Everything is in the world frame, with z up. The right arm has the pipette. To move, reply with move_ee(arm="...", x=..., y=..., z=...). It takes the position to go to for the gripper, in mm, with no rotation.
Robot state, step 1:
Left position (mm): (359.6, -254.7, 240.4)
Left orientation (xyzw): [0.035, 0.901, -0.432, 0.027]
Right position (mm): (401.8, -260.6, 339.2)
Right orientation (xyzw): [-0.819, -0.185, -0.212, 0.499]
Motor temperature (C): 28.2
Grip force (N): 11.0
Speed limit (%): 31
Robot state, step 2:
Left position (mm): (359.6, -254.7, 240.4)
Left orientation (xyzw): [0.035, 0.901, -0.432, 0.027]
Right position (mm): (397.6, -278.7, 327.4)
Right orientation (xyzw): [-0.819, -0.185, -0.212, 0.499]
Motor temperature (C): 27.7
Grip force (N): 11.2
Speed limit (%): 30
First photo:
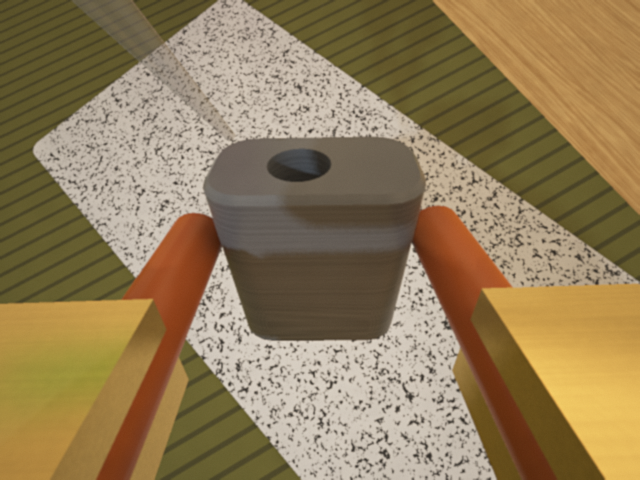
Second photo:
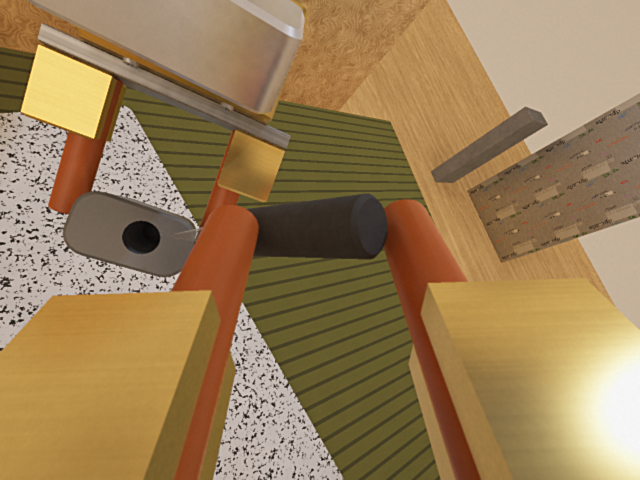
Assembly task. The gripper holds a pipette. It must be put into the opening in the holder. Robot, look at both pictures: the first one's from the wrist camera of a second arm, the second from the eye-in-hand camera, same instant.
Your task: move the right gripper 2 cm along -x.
move_ee(arm="right", x=377.6, y=-278.7, z=327.4)
